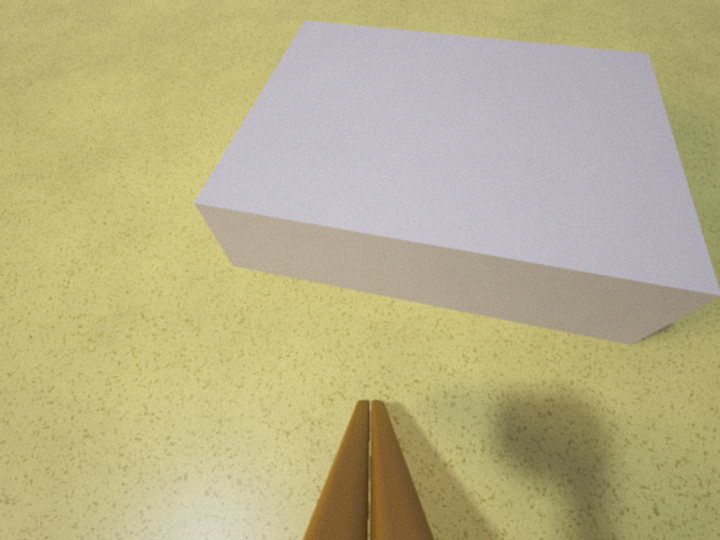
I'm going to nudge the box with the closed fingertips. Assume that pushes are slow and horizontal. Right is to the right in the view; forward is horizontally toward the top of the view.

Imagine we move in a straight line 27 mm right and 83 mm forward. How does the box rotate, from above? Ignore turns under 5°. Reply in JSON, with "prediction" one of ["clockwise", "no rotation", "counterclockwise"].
{"prediction": "no rotation"}

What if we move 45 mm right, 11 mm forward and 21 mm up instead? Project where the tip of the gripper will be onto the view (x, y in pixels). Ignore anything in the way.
(521, 353)

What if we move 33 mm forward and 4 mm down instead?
(369, 320)

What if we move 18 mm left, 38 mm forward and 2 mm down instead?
(321, 307)

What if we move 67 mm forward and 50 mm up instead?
(367, 148)
